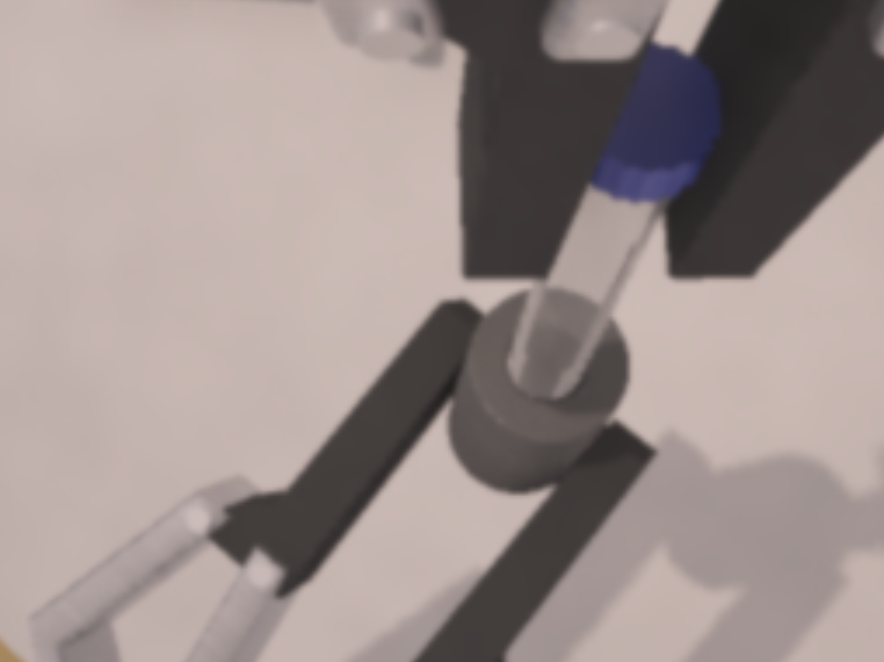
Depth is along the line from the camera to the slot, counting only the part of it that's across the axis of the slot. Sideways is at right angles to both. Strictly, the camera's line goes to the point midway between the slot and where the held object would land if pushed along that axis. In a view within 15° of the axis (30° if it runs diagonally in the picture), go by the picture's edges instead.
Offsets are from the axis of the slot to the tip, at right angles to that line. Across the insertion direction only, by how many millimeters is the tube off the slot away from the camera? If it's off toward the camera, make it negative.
-4.2 mm
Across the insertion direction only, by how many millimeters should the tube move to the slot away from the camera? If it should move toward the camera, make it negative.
+4.2 mm
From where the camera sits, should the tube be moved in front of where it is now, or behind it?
behind
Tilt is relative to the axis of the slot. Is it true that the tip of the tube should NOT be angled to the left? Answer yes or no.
no
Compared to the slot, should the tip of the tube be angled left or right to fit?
Left.
